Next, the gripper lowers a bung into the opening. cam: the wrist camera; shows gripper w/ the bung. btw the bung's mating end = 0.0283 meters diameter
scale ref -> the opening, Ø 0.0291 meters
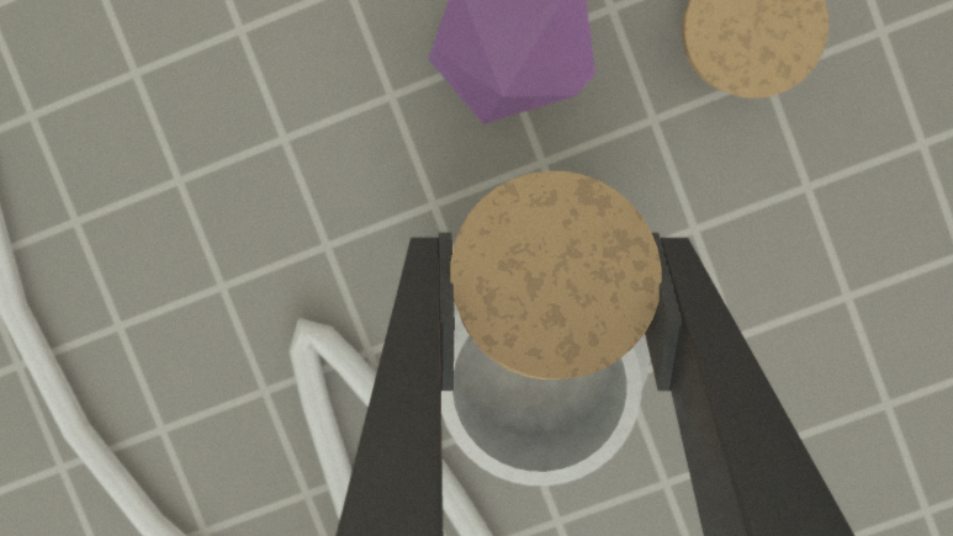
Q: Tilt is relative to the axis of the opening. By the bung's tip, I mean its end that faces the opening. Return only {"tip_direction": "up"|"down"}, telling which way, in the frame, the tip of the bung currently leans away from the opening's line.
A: {"tip_direction": "down"}

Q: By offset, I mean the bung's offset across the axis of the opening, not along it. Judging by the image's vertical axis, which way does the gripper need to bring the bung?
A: Down

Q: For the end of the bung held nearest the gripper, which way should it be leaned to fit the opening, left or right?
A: left

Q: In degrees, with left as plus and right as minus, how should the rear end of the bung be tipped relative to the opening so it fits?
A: +3.6°

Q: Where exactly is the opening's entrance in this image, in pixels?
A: (539, 387)

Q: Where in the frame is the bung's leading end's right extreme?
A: (616, 298)

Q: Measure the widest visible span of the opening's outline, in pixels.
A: 174 px

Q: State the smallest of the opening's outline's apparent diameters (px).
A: 169 px

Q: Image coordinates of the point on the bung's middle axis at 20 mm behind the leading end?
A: (554, 275)

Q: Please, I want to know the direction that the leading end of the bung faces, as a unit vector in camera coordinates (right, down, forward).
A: [0.00, 0.20, 0.98]

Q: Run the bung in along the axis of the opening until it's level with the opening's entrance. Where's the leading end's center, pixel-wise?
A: (539, 291)

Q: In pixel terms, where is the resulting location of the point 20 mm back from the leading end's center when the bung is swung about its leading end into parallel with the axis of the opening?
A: (545, 317)

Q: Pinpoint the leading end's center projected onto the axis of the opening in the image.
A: (540, 395)
